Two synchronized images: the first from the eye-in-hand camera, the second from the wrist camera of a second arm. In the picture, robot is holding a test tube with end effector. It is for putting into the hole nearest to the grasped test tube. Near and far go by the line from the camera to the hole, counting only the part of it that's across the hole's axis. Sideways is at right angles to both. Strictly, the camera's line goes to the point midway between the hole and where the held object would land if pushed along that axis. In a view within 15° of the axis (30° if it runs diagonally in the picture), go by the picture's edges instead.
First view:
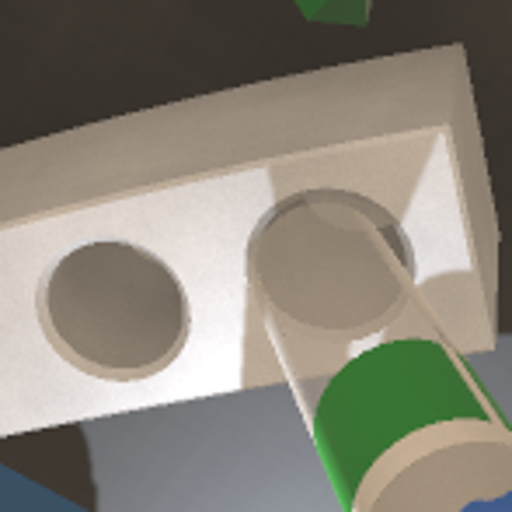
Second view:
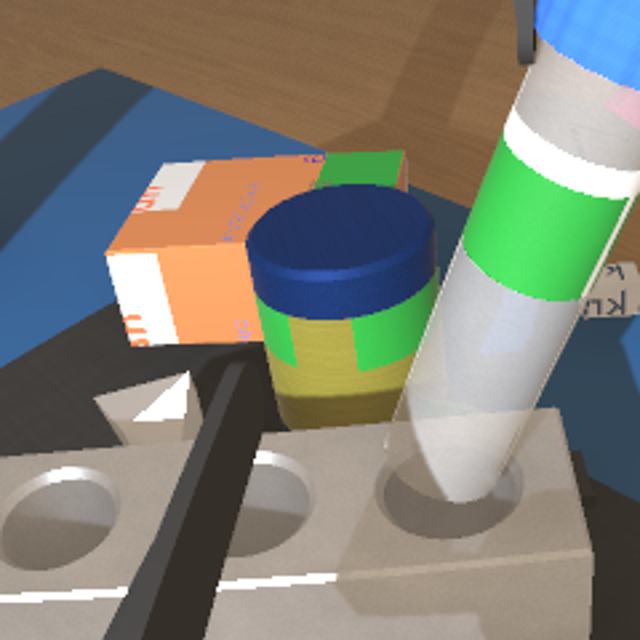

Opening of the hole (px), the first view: (329, 268)
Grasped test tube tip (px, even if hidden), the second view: (441, 459)
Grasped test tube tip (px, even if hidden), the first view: (316, 265)
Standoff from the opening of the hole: 4.9 mm
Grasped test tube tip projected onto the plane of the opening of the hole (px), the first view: (320, 255)
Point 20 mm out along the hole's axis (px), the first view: (314, 316)
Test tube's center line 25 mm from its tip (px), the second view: (476, 378)
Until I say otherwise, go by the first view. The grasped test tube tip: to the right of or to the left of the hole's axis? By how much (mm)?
2.6 mm left
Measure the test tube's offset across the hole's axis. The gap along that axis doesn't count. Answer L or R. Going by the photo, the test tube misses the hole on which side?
L
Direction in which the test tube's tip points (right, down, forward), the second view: [-0.37, 0.72, 0.59]
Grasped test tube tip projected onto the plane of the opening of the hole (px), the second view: (443, 474)
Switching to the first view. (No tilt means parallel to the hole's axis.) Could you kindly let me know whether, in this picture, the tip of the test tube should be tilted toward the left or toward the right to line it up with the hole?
The tip should be tilted toward the right.
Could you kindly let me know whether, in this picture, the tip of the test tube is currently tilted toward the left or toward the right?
The tip is tilted toward the left.
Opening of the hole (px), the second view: (449, 483)
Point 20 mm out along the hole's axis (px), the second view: (442, 416)
